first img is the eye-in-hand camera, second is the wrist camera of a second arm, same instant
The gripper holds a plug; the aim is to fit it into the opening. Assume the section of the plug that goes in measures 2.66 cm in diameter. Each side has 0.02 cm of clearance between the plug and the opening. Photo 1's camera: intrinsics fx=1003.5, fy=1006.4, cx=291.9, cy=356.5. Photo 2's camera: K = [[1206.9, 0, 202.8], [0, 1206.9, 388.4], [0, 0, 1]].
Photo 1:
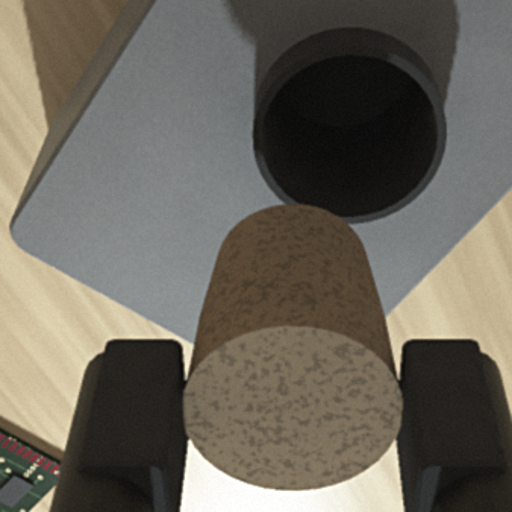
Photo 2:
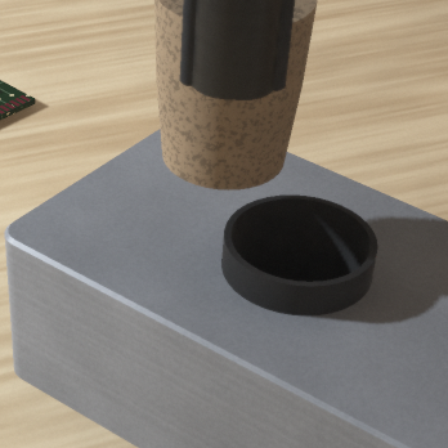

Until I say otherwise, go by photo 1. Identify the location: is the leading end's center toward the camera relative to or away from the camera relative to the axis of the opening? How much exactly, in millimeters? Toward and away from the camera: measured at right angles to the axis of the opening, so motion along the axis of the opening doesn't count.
15.2 mm away
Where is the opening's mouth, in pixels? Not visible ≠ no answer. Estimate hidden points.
[349, 140]
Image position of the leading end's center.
[292, 270]
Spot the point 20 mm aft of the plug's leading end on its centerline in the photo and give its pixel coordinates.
[292, 351]
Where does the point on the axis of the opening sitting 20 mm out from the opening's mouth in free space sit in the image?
[356, 207]
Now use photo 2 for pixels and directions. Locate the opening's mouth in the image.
[300, 238]
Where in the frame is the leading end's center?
[223, 155]
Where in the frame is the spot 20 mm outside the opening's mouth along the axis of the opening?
[312, 148]
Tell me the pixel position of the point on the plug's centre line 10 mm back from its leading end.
[227, 109]
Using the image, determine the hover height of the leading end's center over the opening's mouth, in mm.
12.0
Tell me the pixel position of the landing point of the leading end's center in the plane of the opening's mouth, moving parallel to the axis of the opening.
[219, 208]
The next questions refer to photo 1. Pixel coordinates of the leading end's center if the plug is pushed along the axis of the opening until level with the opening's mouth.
[292, 229]
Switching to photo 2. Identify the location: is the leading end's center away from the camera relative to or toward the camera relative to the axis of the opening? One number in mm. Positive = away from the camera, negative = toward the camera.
+7.4
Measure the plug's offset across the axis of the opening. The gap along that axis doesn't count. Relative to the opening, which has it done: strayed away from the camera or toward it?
away
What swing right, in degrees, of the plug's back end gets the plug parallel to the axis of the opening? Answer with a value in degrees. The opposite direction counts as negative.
0
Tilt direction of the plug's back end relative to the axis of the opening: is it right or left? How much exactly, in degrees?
0°
